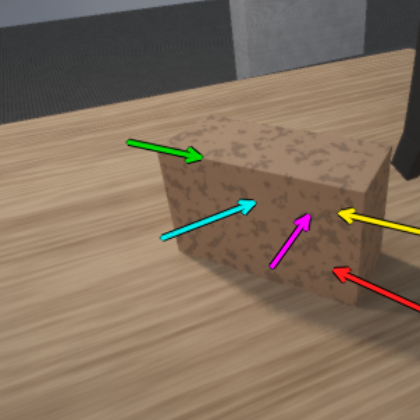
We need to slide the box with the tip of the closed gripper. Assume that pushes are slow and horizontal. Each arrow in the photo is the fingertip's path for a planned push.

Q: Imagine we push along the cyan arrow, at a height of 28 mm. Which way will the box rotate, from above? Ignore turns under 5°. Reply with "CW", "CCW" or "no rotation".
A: CW
